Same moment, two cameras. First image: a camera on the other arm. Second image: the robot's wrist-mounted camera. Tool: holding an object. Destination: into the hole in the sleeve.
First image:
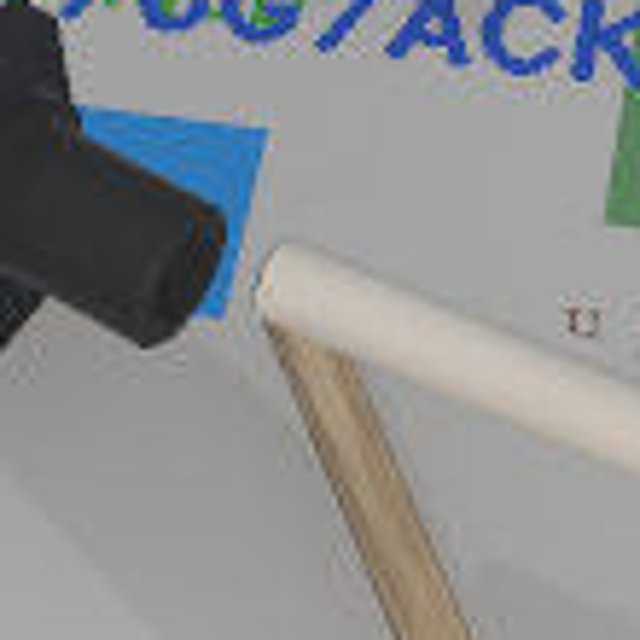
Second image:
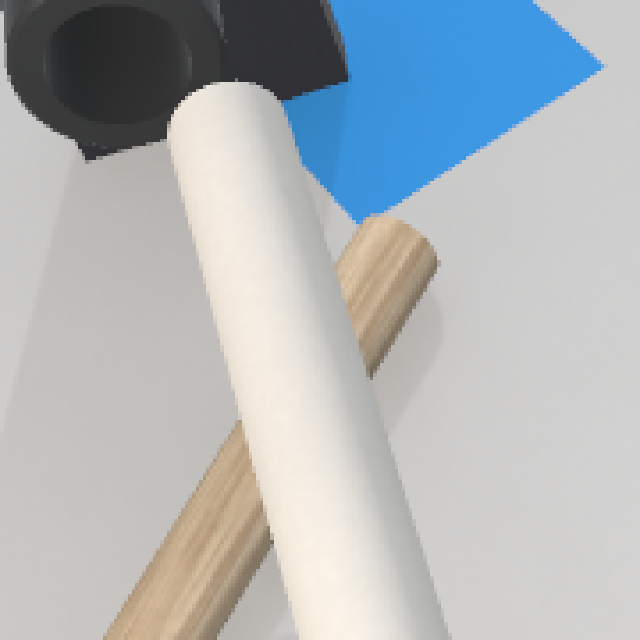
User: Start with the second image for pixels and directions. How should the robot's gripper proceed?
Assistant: Swing the object's tail end 5° left, pivoting on its tip. Shift the object 6.5 mm left and 1.1 mm towards the camera. Then slide it straight in.
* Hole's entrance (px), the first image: (183,279)
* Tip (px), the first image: (268,273)
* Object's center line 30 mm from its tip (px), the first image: (576,404)
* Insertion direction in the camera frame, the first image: [-0.82, -0.44, 0.38]
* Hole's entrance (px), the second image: (118,66)
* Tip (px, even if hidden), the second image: (225,123)
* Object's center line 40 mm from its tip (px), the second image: (364,604)
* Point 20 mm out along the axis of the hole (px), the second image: (140,291)
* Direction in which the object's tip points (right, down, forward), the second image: [-0.26, -0.82, 0.51]
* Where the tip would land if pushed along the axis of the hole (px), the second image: (218,73)
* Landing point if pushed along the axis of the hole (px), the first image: (223,249)
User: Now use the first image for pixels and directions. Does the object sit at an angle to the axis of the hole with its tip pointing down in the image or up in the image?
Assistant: Down
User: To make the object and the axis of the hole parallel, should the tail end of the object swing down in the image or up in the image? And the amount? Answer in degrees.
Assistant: Down, 5°
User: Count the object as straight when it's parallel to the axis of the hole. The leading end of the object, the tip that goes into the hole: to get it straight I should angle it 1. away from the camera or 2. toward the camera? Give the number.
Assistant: 1
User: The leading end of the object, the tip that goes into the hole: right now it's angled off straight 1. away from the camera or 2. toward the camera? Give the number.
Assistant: 2
